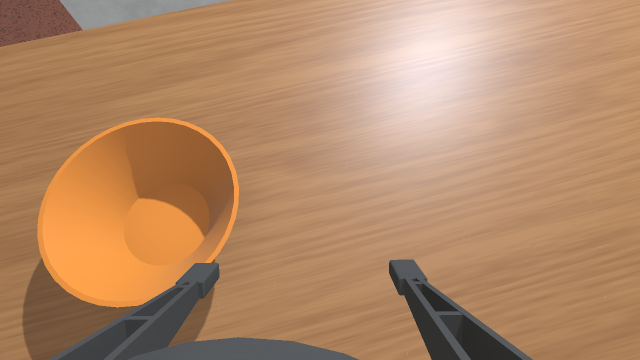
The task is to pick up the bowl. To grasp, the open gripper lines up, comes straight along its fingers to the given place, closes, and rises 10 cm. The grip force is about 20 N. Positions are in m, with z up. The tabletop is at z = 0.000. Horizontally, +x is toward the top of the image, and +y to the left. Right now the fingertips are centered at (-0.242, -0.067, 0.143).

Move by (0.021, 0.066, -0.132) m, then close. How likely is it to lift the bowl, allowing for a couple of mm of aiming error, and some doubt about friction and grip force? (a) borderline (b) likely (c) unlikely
c

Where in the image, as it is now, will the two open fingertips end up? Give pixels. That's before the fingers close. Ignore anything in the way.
(183, 273) and (276, 271)

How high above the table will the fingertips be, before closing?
0.010 m

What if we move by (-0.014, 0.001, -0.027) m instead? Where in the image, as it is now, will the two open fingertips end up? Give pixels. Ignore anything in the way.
(229, 310) and (380, 307)

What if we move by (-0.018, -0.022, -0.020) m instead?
(275, 316) and (433, 314)

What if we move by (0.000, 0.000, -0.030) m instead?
(235, 280) and (380, 278)

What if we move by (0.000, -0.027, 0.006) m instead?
(281, 267) and (458, 264)
